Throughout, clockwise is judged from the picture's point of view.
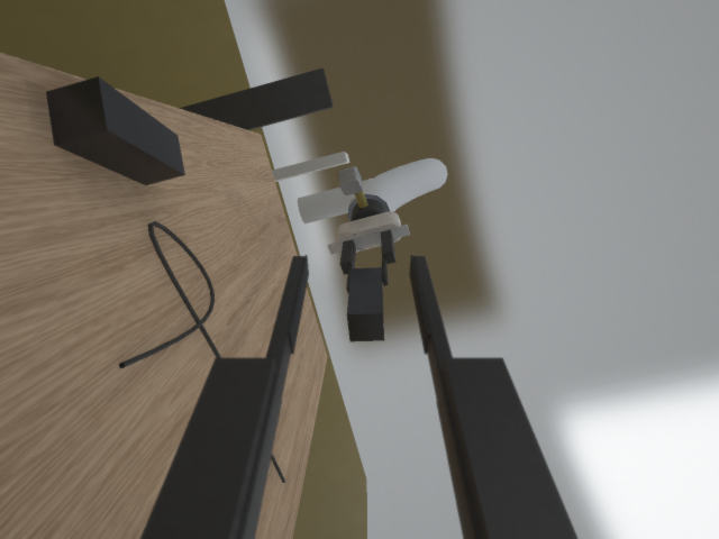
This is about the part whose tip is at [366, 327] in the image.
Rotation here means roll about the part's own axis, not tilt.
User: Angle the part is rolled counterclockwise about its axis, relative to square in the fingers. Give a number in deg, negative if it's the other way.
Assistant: -13

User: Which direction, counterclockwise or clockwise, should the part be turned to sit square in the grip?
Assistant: Counterclockwise
